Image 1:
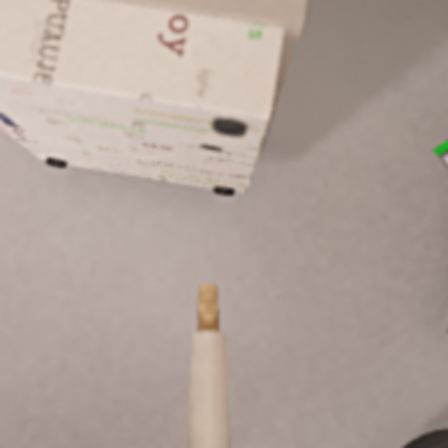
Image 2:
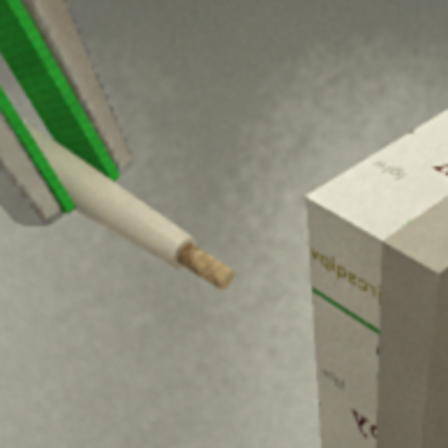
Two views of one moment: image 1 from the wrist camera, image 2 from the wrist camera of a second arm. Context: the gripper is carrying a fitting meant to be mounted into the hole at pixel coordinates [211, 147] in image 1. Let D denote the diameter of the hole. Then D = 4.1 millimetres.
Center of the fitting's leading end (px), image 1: [208, 285]
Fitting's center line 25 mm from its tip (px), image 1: [208, 436]
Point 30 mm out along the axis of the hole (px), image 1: [182, 315]
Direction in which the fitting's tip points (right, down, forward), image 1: [0.00, -0.93, 0.38]
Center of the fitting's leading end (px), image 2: [227, 280]
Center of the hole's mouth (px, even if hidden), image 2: [355, 324]
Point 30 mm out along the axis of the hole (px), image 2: [216, 234]
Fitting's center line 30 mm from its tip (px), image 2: [81, 187]
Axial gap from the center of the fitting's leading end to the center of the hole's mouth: 24.2 mm
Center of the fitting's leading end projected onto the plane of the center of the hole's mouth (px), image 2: [339, 356]
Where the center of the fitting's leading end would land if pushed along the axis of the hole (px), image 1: [230, 155]
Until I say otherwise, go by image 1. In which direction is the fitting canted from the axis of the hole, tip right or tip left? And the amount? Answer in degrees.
Left, 9.5 deg
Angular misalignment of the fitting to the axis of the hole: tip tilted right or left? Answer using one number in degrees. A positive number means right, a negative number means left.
-9.5
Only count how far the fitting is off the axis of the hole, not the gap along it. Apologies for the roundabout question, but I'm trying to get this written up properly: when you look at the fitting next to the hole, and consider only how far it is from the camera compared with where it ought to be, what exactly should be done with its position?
Move it closer to the camera
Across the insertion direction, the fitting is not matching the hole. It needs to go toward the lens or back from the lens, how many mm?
Toward the lens, 3.7 mm.
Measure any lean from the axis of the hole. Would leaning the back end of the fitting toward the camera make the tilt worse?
Yes
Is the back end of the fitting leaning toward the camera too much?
Yes
